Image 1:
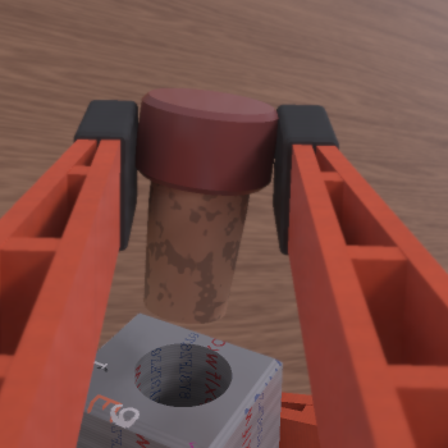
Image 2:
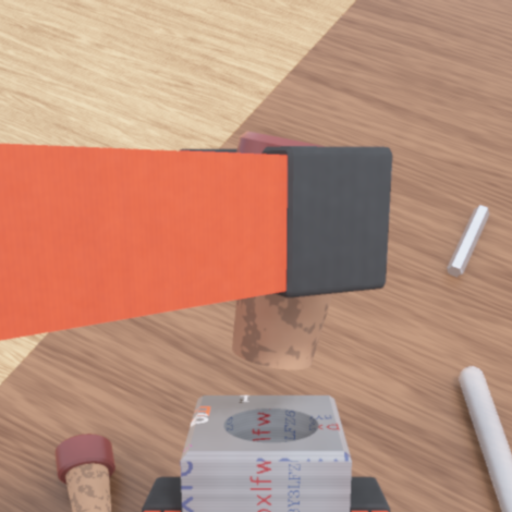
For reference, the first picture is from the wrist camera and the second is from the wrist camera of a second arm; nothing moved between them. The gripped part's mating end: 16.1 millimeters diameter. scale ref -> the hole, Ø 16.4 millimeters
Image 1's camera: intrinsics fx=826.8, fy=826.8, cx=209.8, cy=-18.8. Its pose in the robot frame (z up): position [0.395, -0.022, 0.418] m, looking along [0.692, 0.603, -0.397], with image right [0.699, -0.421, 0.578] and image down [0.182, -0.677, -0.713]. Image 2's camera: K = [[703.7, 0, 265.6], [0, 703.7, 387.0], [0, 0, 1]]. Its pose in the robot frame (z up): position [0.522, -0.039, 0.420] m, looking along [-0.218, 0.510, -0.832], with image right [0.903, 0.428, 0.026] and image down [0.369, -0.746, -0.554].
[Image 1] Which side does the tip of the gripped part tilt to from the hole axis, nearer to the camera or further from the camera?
Nearer
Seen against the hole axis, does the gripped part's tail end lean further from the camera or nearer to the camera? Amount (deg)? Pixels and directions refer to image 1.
Further, 8.8°
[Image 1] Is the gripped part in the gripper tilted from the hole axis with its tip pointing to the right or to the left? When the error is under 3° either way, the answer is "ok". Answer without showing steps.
Left
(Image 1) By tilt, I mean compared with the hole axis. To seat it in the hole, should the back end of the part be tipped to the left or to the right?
left
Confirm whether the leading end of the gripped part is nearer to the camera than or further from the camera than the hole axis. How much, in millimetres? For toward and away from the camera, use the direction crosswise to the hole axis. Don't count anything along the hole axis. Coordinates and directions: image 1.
0.0 mm
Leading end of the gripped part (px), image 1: x=184, y=305
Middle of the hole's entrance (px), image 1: x=182, y=373
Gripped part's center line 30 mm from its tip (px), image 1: x=208, y=123
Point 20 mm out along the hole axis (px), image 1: x=185, y=261
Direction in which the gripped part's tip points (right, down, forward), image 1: [-0.13, 0.99, 0.02]
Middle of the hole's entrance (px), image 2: x=271, y=424
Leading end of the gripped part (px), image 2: x=271, y=355
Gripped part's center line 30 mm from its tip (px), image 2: x=308, y=170
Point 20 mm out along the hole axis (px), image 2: x=271, y=310
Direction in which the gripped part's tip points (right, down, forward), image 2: [-0.19, 0.93, 0.33]
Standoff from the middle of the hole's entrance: 12.3 mm
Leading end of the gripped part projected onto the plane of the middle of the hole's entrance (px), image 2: x=271, y=424
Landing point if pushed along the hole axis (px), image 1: x=183, y=373
